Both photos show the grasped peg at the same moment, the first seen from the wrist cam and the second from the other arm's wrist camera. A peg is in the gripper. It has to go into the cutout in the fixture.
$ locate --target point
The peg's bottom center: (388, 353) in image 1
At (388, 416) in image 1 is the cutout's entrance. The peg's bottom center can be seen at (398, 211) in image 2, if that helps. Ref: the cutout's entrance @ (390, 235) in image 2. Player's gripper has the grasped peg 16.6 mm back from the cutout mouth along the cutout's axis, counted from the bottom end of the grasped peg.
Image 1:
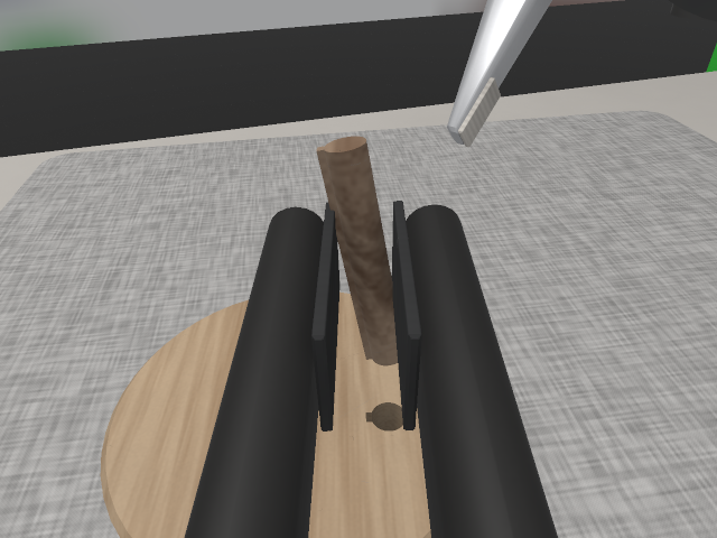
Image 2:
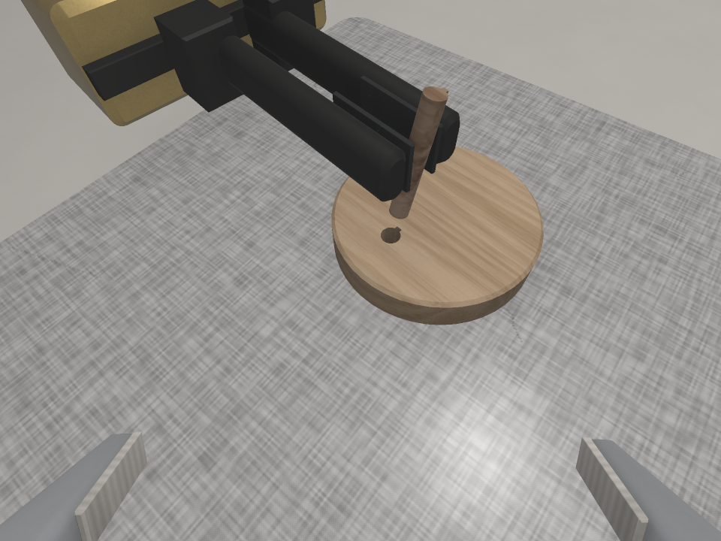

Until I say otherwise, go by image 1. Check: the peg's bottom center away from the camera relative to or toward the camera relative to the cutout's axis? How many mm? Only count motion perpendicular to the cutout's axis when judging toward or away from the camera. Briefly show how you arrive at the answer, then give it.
Image 1: bottom at (388, 353), cutout at (388, 416)
Image 2: bottom at (398, 211), cutout at (390, 235)
Let g be the gap along the axis, d the offset away from image 1's camera, and s the offset to the right in image 1
s ≈ -0.3 mm
In image 1 it looks 12.6 mm out along the axis: 0.61 g + 0.79 d = 12.6
In image 2 it looks 8.6 mm out along the axis: 0.61 g - 0.57 d - 0.55 s = 8.6
Solving: g = 16.7 mm, d = 3.1 mm
Answer: Away, 3.1 mm

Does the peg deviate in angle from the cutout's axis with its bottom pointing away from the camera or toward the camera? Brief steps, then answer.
If it were straight, the peg would be seen about 44° from end-on
It's seen about 48° from end-on
Its upper end leans 48 - 44 = 4° away from the camera, so its bottom points toward the camera
Answer: Toward

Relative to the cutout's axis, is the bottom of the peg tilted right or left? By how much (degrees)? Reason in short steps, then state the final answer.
Bottom at (388, 353)
30 mm back along its center line: (362, 229)
If it were straight, that would be at (390, 232)
The difference has a component of 28.4 px left
At about 5.64 px/mm, that's 28.4 / 5.64 = 5.0 mm
Its upper end leans asin(5.0 / 30) = 10° that way, so its bottom points right
Answer: Right, 10°

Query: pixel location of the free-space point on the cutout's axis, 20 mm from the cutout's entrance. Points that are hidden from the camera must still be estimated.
(389, 353)

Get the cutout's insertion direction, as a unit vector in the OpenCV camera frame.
[0.02, 0.81, 0.59]

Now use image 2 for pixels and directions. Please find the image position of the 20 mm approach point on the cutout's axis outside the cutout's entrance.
(392, 200)

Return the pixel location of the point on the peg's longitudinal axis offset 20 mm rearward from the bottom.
(412, 167)

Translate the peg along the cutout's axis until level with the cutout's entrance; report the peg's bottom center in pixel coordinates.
(396, 239)

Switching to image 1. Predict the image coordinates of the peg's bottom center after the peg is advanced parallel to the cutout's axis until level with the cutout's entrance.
(387, 405)
